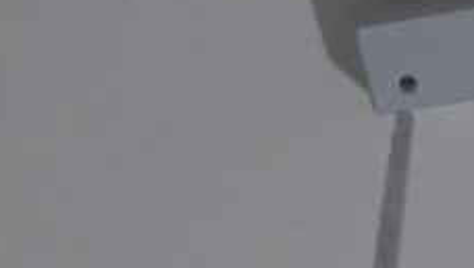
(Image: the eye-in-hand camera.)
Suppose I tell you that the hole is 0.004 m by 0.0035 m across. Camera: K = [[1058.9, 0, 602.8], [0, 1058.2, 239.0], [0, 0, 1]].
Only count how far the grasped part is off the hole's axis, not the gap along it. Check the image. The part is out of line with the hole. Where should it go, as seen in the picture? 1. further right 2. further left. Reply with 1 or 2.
2
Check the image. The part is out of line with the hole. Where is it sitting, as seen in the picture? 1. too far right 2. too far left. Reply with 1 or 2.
1
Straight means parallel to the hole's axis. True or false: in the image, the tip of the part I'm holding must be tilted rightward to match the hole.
True
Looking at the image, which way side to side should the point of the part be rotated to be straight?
Right
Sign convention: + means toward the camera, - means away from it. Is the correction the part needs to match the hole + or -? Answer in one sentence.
The correction is -.
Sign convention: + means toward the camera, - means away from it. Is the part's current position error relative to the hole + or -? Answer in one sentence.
The error is +.
